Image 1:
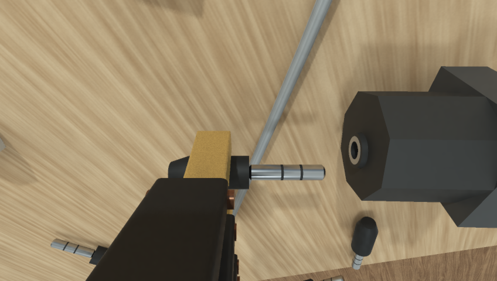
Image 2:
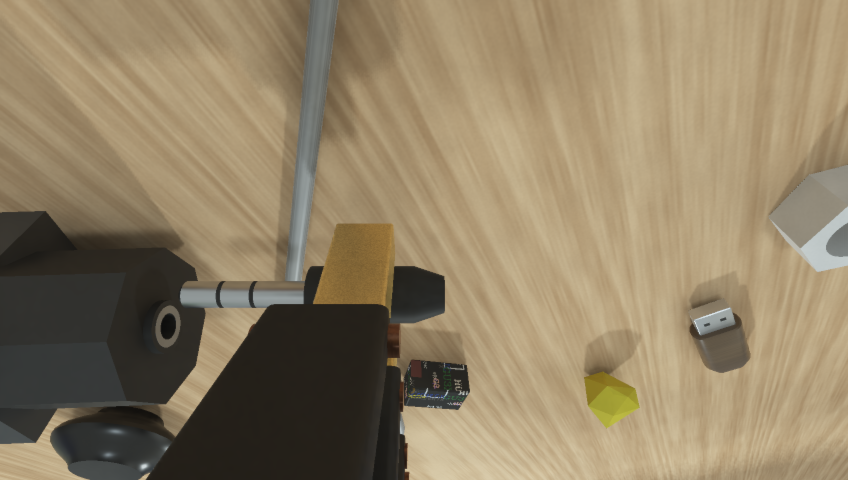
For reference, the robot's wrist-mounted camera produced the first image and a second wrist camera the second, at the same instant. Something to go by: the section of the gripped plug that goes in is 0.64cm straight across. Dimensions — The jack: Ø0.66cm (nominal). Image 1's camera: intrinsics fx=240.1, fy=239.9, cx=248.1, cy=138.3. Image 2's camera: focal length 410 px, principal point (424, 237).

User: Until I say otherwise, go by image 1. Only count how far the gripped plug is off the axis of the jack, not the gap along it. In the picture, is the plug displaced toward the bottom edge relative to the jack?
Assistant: Yes
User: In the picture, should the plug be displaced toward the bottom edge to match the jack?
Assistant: No
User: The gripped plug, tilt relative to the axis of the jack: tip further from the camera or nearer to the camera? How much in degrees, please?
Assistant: Further, 2°
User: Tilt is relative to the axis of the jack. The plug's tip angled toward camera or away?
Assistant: away
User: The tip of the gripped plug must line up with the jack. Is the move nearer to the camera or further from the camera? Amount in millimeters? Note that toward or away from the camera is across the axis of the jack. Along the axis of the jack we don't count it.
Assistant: Nearer, 8.5 mm
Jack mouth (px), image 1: (354, 150)
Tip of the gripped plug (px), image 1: (323, 172)
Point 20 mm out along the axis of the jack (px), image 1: (299, 149)
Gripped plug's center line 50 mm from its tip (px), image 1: (199, 172)
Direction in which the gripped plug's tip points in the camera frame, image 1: [1.00, 0.00, 0.00]
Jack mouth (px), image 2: (168, 326)
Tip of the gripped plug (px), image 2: (184, 294)
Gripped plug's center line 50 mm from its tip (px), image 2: (396, 294)
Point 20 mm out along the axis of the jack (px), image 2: (247, 323)
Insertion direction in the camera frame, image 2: [-1.00, 0.03, -0.02]
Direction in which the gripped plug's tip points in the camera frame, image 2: [-1.00, 0.00, 0.00]
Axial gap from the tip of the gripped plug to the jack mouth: 8.9 mm
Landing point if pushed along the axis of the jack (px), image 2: (146, 295)
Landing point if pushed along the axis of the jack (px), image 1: (346, 172)
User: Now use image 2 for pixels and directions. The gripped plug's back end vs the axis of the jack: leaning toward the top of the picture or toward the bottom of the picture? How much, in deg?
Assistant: Down, 2°
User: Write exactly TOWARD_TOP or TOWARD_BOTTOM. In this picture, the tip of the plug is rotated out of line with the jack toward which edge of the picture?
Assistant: TOWARD_TOP
